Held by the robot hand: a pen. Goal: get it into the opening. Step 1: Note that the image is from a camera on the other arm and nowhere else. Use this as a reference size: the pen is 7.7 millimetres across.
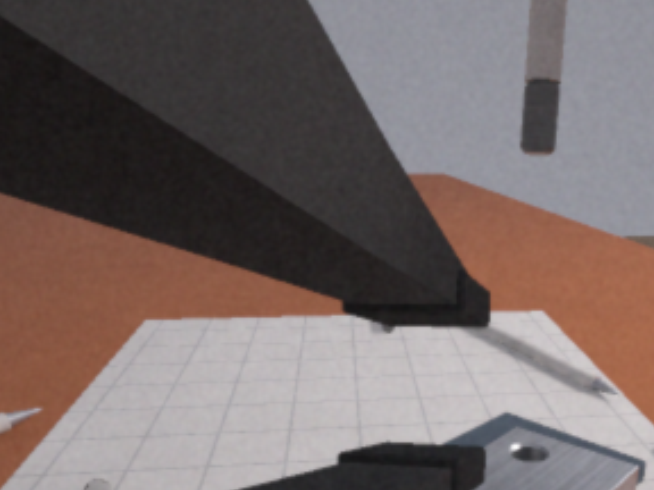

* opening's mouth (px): [529, 452]
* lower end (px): [537, 153]
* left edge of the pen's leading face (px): [524, 153]
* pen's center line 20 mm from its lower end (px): [544, 56]
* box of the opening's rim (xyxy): [511, 444, 546, 460]
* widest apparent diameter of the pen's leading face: 26 px
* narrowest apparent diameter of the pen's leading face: 4 px
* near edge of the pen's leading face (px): [537, 151]
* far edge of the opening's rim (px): [529, 444]
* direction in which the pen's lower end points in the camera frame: [-0.05, 0.98, 0.19]
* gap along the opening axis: 73.4 mm
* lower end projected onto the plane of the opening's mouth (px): [518, 451]
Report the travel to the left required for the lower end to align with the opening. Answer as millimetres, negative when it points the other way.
-2.8
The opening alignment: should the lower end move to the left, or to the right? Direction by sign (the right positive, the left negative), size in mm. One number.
2.8
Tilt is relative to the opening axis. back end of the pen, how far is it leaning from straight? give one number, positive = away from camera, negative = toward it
+11.3°
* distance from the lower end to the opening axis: 2.8 mm
